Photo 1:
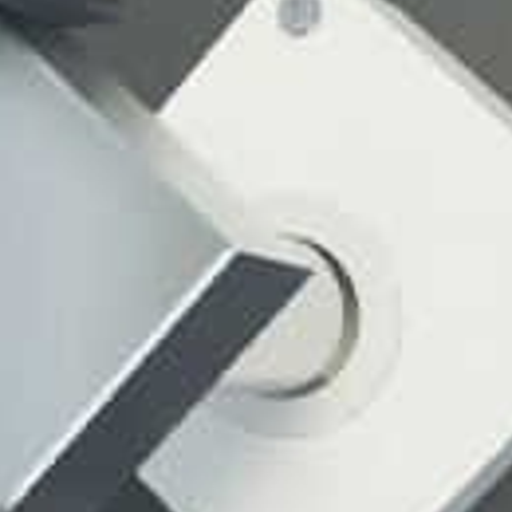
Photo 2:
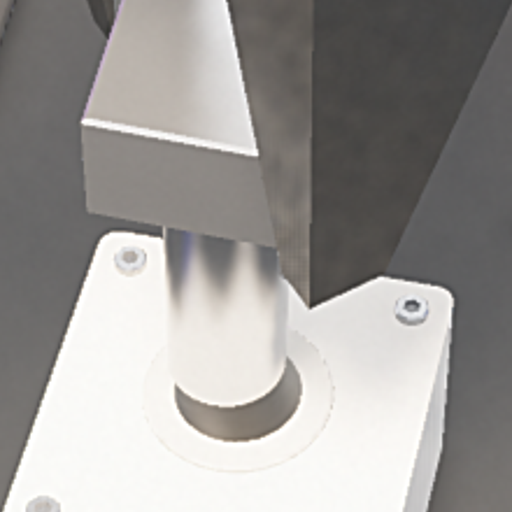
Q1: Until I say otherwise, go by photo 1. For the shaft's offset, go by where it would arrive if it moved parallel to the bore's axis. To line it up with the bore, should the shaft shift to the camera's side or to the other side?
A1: the other side

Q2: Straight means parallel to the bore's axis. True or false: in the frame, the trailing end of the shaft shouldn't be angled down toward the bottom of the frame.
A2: False

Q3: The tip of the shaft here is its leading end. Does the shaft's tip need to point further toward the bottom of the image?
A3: No
